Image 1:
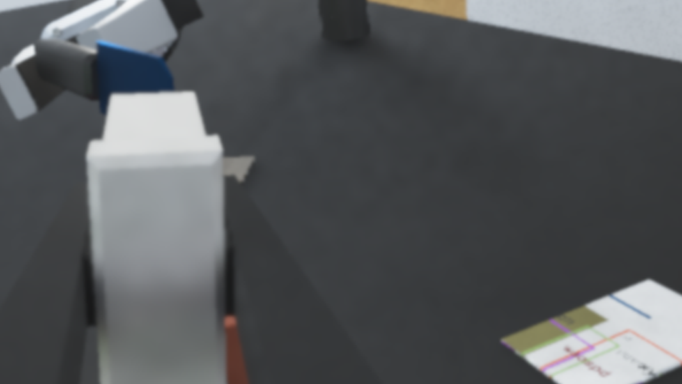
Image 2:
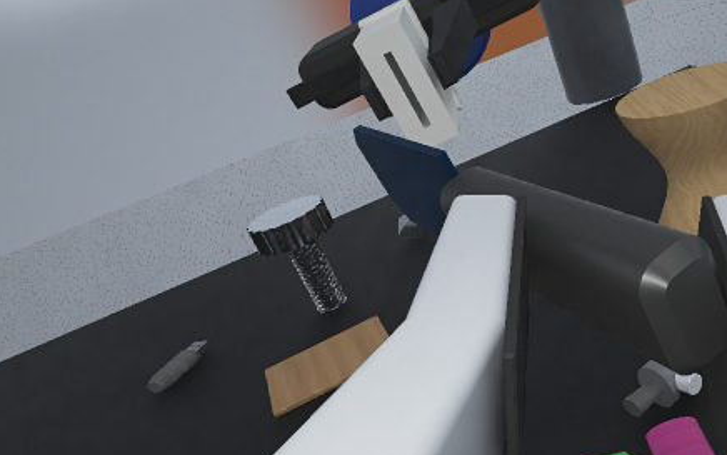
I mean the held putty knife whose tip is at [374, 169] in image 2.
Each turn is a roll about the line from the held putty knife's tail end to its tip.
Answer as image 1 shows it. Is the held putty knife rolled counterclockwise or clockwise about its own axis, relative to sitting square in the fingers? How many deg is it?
28° clockwise
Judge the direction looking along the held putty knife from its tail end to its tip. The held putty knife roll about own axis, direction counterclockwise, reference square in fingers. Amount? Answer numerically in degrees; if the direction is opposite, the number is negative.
+28
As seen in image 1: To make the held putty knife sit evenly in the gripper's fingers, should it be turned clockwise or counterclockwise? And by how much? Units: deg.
28° counterclockwise
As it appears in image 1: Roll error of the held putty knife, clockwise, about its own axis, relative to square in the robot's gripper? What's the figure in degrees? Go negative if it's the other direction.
+28
